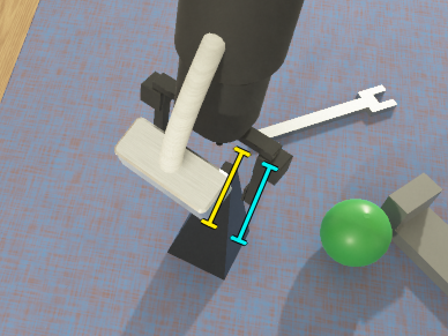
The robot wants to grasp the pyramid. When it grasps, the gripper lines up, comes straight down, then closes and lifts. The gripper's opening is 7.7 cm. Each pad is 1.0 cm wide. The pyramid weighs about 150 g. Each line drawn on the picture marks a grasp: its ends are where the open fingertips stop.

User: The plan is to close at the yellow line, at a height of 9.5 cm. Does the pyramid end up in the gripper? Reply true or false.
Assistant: true
